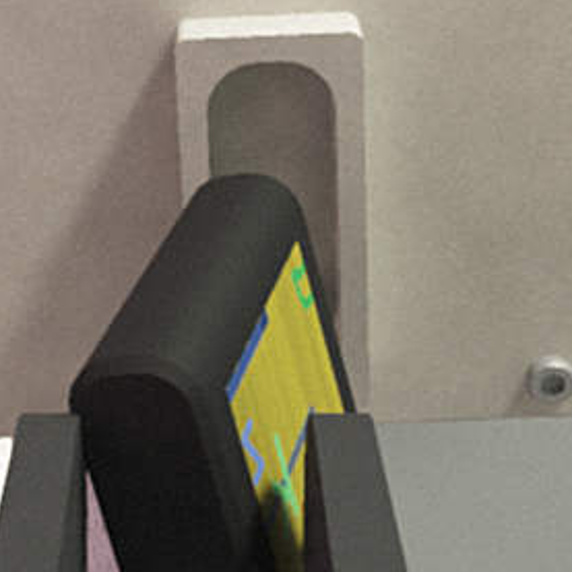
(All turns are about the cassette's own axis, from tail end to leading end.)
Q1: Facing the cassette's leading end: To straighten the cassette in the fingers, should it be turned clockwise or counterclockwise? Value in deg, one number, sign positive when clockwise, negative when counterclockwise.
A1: -16

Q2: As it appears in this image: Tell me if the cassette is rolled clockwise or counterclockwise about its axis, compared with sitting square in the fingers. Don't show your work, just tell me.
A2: Counterclockwise

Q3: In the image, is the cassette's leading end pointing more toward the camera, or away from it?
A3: Away

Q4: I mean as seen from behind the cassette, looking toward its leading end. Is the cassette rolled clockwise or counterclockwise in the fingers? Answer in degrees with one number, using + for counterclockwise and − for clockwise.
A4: 16

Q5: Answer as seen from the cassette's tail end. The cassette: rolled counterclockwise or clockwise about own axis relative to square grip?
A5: Counterclockwise
